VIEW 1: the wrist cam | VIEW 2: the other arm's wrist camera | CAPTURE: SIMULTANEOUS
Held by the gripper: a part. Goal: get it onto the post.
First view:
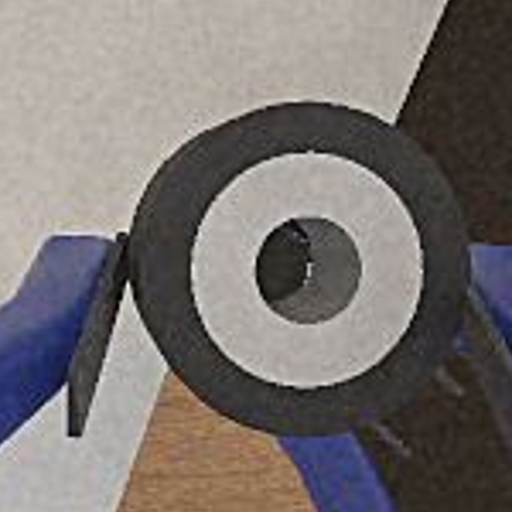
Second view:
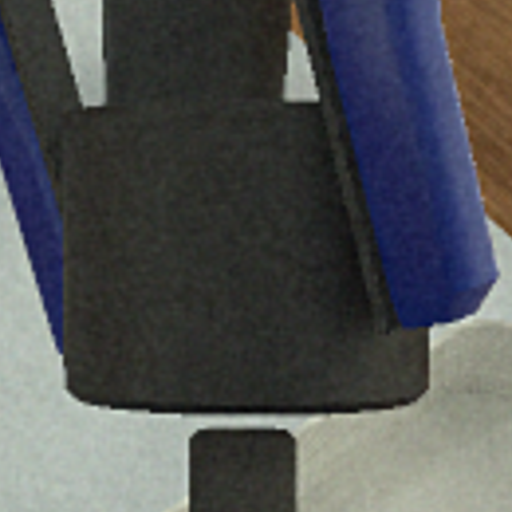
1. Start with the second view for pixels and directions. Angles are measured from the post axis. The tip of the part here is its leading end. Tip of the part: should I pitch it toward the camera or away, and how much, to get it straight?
Toward, 11°
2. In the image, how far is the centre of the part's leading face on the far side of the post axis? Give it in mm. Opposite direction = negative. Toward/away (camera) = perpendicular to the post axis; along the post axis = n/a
0.3
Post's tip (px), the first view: (267, 261)
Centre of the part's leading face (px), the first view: (267, 257)
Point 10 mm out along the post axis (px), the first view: (270, 254)
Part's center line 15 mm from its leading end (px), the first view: (296, 266)
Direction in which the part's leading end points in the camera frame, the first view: [-0.14, -0.04, 0.99]
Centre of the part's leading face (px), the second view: (245, 396)
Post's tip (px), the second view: (243, 430)
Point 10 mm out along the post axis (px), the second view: (243, 296)
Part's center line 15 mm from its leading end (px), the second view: (247, 192)
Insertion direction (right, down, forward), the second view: [-0.01, 1.00, -0.01]
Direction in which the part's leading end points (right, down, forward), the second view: [0.00, 0.98, 0.18]
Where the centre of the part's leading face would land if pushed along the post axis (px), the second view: (245, 430)
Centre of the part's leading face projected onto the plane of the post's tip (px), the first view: (267, 259)
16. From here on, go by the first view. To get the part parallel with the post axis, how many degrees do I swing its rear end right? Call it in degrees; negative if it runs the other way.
-8
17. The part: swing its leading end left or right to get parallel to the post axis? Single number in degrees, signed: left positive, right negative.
-8
